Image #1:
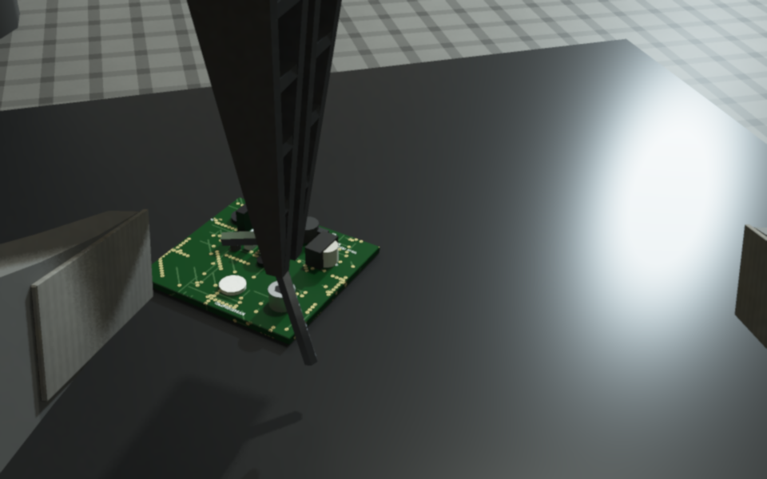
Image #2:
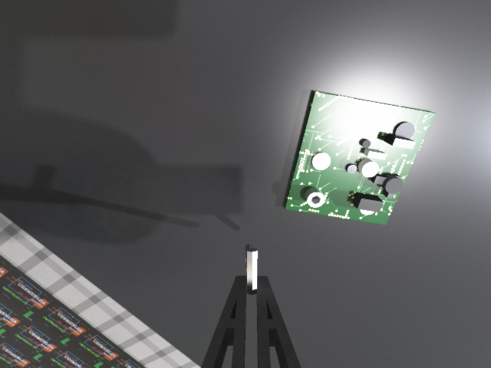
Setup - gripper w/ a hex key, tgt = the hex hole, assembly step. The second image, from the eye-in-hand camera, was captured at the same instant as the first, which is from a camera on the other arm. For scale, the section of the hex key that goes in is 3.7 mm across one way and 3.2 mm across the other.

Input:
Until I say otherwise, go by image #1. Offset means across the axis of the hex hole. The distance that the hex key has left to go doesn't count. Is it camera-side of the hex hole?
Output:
Yes.

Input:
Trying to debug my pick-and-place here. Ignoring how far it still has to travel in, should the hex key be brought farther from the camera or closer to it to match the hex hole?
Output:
Farther

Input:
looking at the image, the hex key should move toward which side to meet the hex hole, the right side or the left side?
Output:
the left side

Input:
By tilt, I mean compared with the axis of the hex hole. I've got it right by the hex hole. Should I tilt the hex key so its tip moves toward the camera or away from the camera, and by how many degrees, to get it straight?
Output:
Tip away from the camera, 9°

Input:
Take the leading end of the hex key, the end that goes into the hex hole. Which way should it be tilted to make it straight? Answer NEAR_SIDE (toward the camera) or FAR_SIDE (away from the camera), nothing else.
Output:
FAR_SIDE

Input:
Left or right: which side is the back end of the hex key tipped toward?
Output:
Left
